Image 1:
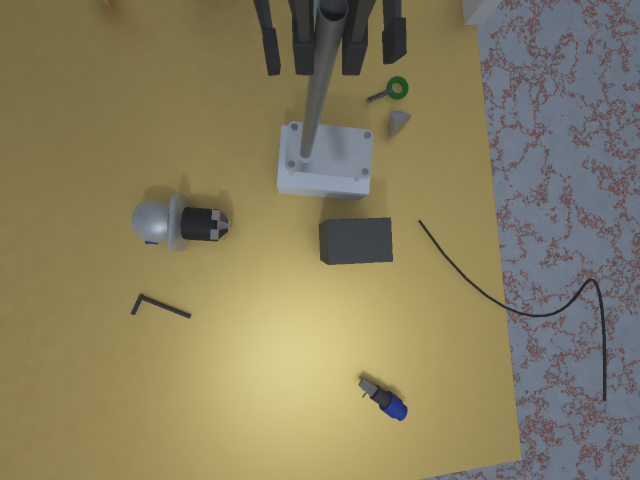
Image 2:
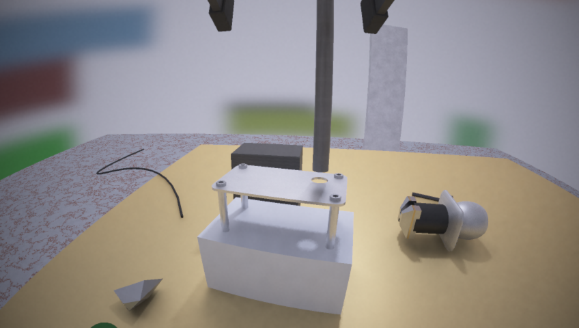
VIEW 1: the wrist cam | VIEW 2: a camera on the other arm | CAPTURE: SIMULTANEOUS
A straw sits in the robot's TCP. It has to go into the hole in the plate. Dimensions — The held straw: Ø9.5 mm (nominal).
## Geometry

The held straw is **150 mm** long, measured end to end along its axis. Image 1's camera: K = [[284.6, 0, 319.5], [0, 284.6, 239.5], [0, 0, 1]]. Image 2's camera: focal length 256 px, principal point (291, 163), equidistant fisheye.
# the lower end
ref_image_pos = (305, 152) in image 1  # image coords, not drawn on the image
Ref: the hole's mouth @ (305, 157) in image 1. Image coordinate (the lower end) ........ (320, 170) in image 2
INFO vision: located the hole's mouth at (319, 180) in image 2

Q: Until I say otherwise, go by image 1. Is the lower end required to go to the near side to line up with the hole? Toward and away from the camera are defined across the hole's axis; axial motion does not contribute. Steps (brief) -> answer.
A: Image 1: lower end at (305, 152), hole at (305, 157)
Image 2: lower end at (320, 170), hole at (319, 180)
Let g be the gap along the axis, d the offset away from image 1's camera, and s the offset to the right in image 1
s ≈ -0.4 mm
In image 1 it looks 3.6 mm out along the axis: 0.29 g + 0.96 d = 3.6
In image 2 it looks 5.8 mm out along the axis: 0.93 g - 0.36 d + 0.06 s = 5.8
Solving: g = 6.9 mm, d = 1.7 mm
Answer: yes

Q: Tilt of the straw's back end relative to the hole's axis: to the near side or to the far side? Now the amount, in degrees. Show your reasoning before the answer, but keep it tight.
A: If it were straight, the straw would be seen about 18° from end-on
It's seen about 17° from end-on
Its back end leans 18 - 17 = 1° to the near side, so its lower end points to the far side
Answer: 1° to the near side

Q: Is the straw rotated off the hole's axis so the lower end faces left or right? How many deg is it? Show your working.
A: Lower end at (305, 152)
50 mm back along its center line: (309, 129)
If it were straight, that would be at (308, 128)
The difference has a component of 1.1 px right
At about 1.54 px/mm, that's 1.1 / 1.54 = 0.7 mm
Its back end leans asin(0.7 / 50) = 1° that way, so its lower end points left
Answer: 1° left

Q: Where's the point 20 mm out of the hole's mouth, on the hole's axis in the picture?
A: (306, 149)

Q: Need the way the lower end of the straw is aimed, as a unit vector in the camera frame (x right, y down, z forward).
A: [-0.11, -0.01, 0.99]

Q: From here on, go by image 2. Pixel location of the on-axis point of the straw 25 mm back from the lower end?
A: (322, 127)

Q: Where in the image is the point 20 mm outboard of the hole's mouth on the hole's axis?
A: (321, 147)

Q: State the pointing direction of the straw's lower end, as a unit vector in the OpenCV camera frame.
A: [-0.02, 0.96, 0.29]

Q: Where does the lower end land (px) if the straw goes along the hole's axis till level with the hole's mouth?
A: (319, 181)

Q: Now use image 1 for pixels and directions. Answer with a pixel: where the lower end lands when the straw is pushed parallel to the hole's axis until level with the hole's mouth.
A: (305, 155)
